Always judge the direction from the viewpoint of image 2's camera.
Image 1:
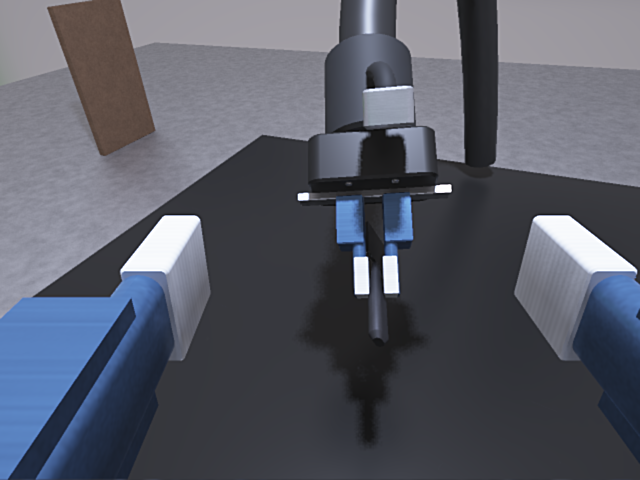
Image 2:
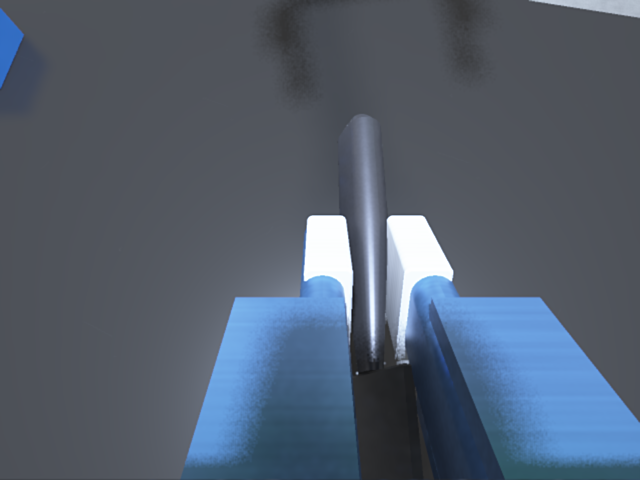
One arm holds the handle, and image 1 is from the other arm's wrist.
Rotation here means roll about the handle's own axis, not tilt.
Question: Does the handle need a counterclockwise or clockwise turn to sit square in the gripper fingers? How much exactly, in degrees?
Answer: Counterclockwise, 25°
